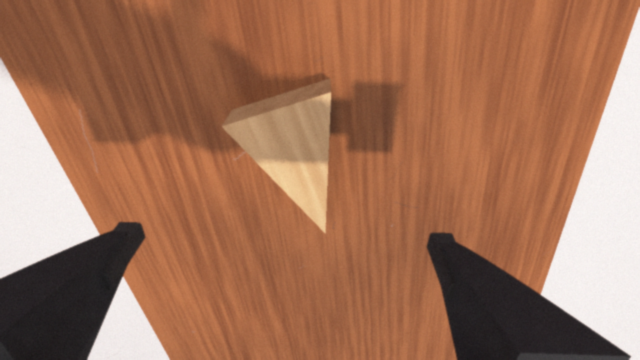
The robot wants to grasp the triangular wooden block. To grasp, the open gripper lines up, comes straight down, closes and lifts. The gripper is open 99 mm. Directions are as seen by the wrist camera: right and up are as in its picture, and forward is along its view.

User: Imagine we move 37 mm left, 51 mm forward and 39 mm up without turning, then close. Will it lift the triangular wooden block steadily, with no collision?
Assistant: No.

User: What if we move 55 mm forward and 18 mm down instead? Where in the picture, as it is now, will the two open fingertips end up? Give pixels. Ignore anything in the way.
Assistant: (198, 251) and (394, 257)

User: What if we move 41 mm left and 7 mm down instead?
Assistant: (25, 249) and (309, 259)

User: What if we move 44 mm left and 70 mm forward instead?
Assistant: (127, 211) and (307, 217)
